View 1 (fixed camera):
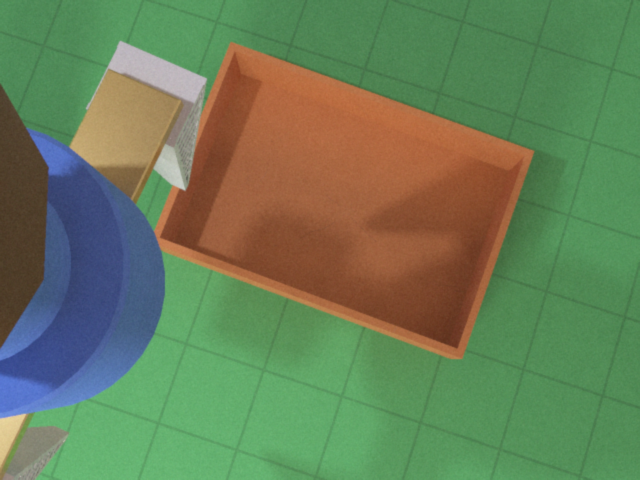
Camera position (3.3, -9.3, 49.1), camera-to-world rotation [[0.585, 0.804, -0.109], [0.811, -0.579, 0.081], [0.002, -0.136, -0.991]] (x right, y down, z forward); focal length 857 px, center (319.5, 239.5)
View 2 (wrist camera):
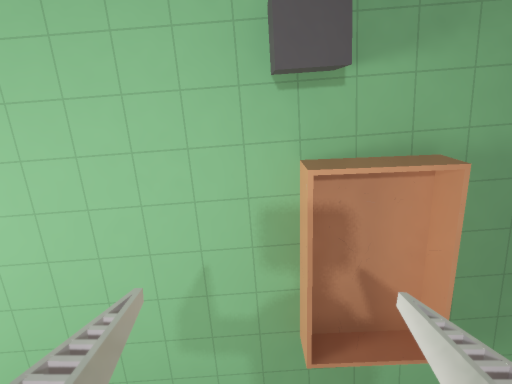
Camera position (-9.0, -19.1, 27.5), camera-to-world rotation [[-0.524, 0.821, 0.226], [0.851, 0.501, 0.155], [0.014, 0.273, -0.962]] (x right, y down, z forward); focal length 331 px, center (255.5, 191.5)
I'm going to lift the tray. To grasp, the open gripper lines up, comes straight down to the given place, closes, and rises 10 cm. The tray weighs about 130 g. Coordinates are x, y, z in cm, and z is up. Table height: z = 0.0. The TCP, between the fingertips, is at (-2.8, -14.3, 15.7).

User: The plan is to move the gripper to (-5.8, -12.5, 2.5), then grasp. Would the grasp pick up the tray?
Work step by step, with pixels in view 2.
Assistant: Open fingertips: (235, 178) and (367, 181)
Their height above the table: 2.5 cm
Way in: clear.
The fingers overlap it by 1.6 cm from their tips.
Width at the pads: 0.4 cm
Once gripped, the pads press on it head-on.
Weight: about 130 g
Center of mass: (369, 259), 9.6 cm horizontally from the middle of where it's gripped
The pads can hold that.
Answer: Yes

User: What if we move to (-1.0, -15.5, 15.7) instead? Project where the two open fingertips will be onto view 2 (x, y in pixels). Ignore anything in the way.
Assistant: (97, 314) and (348, 318)

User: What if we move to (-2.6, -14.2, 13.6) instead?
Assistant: (158, 272) and (377, 276)

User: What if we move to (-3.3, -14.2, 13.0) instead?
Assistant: (168, 256) and (381, 260)

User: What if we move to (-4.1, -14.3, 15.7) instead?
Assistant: (158, 269) and (417, 274)

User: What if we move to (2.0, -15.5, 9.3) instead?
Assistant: (123, 285) and (290, 288)
